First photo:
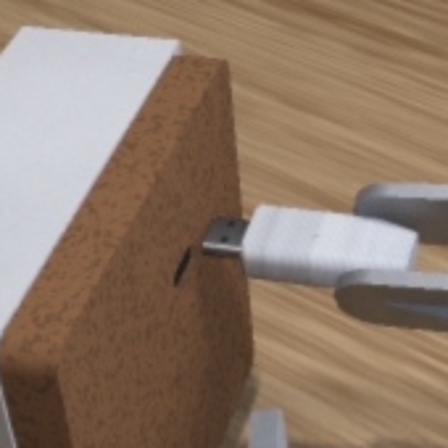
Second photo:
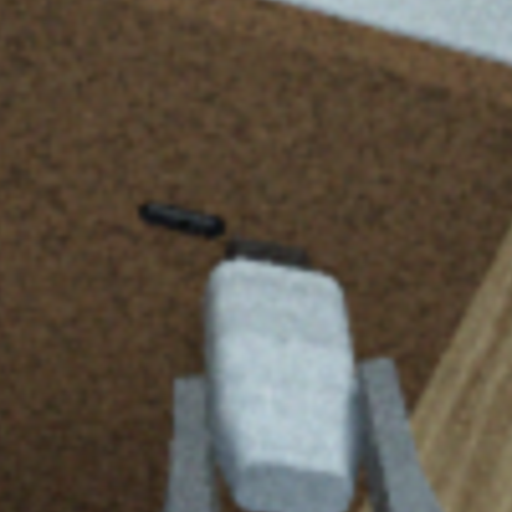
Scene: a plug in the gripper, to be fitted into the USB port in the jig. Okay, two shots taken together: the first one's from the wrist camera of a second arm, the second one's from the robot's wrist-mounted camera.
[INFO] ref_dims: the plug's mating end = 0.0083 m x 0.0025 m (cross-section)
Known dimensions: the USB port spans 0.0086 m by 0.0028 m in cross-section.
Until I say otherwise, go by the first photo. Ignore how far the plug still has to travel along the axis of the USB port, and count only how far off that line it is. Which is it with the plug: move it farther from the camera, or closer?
Move it closer to the camera, 6 mm.
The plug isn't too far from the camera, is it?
Yes, it is.
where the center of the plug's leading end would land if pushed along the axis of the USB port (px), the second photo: (265, 242)
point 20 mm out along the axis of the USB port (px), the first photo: (309, 282)
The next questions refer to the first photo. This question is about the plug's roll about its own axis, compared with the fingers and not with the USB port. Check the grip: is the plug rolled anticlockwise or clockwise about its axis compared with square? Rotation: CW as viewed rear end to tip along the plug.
clockwise
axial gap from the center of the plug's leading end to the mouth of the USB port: 2 mm
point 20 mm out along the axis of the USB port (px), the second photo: (188, 354)
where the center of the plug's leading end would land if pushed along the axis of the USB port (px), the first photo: (198, 234)
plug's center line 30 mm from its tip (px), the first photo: (396, 258)
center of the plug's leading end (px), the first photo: (208, 235)
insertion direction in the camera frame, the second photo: [-0.01, -0.61, 0.80]
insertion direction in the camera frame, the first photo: [-0.97, -0.13, 0.22]
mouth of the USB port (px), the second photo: (182, 220)
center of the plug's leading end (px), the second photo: (266, 251)
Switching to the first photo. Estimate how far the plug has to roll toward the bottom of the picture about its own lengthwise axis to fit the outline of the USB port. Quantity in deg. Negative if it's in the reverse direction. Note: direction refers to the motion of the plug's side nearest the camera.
-4
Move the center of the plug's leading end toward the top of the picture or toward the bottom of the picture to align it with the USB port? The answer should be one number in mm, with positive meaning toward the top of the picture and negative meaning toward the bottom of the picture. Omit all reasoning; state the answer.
-5
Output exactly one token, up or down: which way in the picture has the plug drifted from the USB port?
up
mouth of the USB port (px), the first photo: (182, 266)
